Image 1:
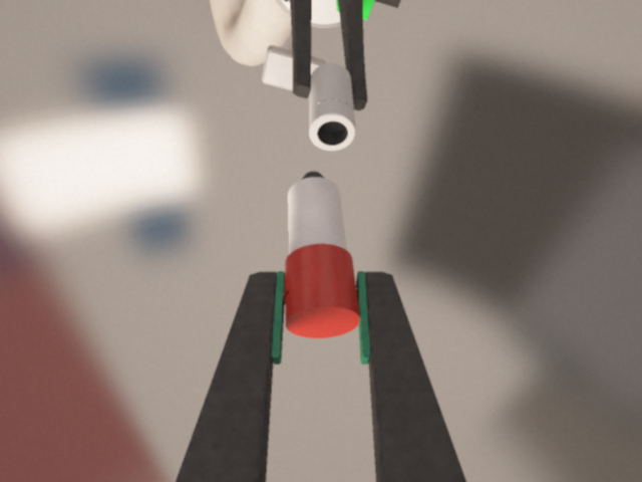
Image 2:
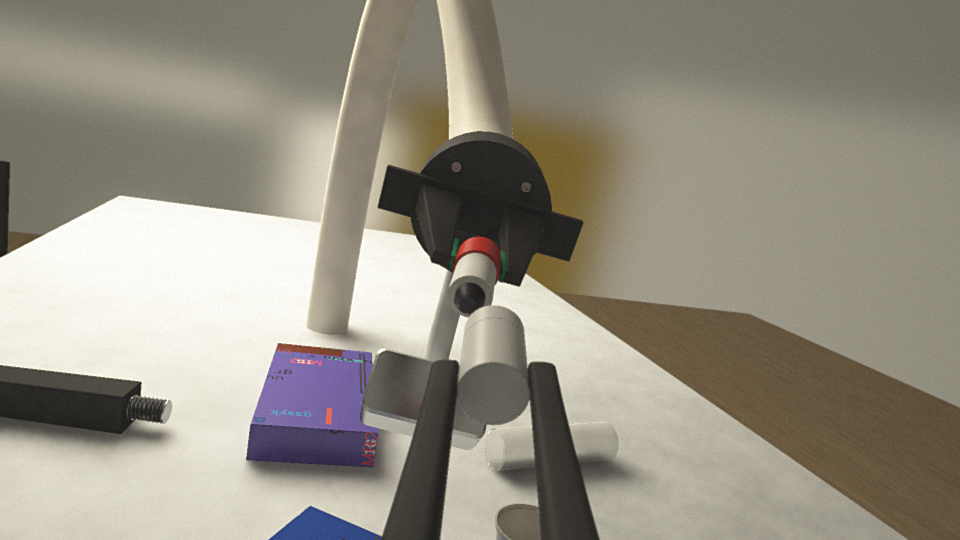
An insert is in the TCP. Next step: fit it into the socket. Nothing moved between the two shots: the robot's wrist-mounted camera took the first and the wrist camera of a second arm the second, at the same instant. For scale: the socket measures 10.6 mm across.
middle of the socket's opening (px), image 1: (332, 133)
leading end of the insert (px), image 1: (313, 178)
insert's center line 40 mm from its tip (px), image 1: (321, 302)
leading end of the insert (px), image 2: (468, 305)
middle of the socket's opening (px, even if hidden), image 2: (494, 332)
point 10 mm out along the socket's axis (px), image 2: (494, 316)
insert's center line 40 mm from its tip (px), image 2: (478, 262)
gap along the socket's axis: 0.027 m
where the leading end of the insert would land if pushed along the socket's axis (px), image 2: (463, 347)
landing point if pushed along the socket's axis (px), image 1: (312, 117)
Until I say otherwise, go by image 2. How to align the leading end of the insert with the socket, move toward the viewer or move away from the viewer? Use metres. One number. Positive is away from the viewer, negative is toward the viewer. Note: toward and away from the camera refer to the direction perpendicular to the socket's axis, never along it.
-0.005
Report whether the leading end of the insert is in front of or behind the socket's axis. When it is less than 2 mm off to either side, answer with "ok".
behind
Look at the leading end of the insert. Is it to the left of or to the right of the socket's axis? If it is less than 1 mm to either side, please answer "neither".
left
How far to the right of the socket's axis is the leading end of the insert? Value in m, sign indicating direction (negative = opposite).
-0.008
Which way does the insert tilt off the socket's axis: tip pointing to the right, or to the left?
left
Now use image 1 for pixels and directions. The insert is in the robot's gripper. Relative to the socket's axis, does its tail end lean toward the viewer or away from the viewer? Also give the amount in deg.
0 degrees
